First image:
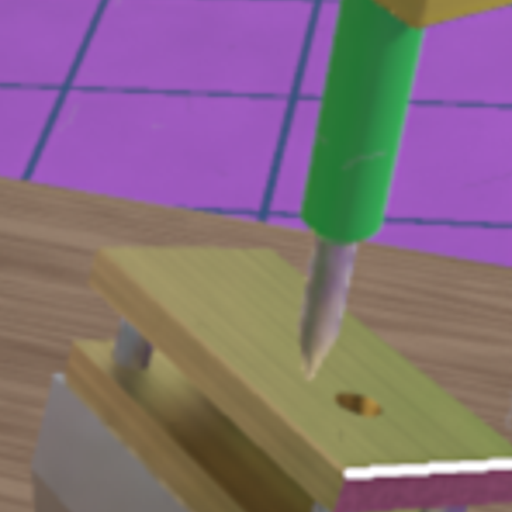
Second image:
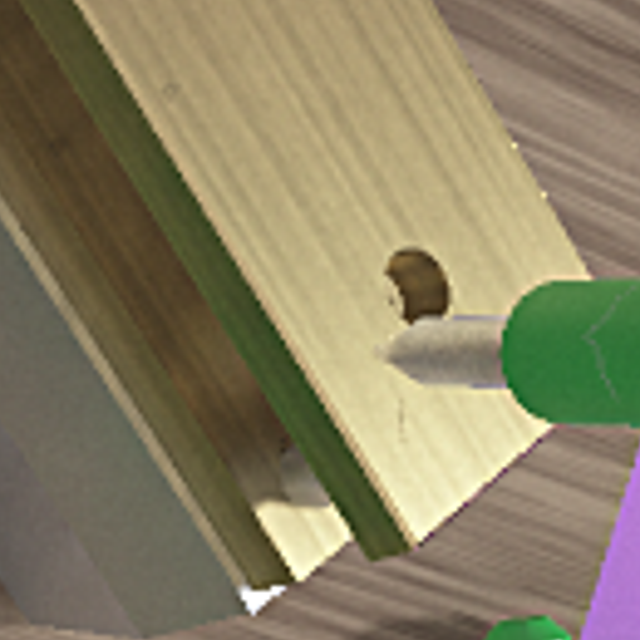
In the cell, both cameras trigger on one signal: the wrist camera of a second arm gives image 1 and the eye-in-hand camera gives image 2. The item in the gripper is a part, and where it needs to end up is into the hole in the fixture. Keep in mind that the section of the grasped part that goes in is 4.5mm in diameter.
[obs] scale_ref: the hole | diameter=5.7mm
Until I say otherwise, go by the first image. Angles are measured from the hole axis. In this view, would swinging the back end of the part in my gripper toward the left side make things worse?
Yes
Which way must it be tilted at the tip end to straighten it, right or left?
left
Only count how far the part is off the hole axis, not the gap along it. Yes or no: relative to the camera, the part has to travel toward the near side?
No
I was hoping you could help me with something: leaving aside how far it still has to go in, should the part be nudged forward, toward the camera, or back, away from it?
back
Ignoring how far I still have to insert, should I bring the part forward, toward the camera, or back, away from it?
I should bring it back.
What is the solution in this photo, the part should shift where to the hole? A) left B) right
B
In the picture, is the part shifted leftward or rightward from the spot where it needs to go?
It's shifted leftward.
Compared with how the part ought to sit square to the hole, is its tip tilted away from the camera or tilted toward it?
Away from the camera
